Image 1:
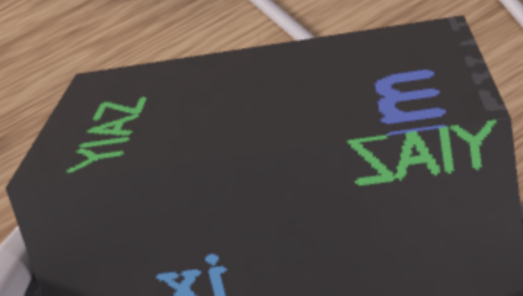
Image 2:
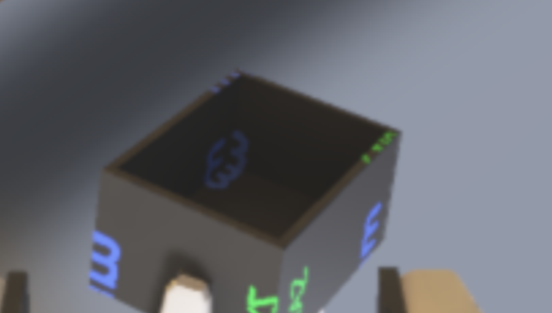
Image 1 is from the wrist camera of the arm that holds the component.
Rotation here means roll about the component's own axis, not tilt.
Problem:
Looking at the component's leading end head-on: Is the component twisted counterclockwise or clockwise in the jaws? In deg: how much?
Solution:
9° clockwise
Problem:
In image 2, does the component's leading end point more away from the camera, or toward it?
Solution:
Toward
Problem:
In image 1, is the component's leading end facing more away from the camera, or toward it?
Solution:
Away
